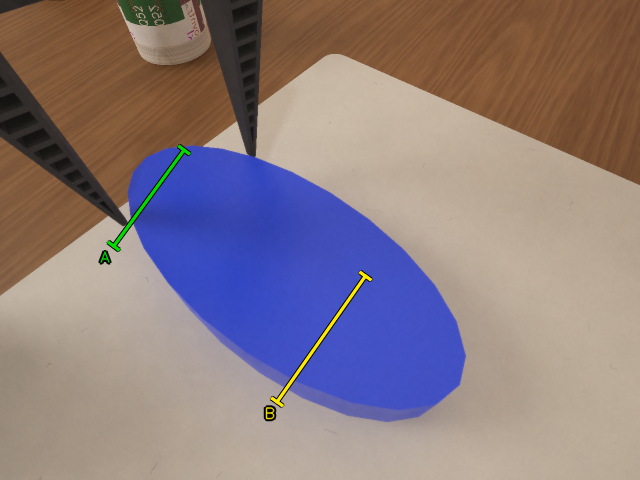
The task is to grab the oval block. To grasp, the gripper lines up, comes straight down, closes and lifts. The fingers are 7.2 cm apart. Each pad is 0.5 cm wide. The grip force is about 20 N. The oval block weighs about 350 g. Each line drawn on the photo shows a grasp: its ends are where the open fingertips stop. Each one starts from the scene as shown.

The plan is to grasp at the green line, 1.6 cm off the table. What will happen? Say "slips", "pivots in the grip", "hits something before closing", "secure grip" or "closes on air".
slips

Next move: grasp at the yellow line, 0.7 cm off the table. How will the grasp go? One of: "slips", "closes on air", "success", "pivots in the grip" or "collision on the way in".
collision on the way in
